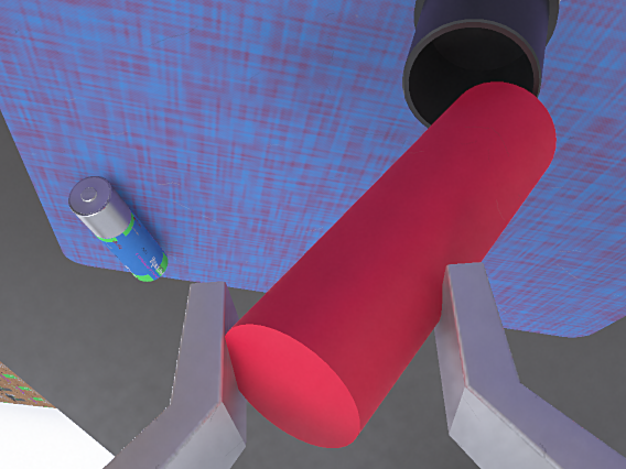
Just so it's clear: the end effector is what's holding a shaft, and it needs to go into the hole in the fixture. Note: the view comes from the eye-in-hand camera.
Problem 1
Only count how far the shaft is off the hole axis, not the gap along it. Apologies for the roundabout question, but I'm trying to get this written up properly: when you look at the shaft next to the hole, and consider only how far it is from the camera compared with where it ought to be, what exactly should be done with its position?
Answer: Move it closer to the camera
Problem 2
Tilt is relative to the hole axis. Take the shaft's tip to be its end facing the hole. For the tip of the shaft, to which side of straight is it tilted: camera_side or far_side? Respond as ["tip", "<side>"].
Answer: ["tip", "far_side"]
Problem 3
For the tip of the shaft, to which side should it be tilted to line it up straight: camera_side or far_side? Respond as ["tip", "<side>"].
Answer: ["tip", "camera_side"]
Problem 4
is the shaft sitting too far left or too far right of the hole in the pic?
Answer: too far right
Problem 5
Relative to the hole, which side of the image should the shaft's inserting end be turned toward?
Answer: Left
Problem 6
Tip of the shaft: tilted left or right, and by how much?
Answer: Right by 18°
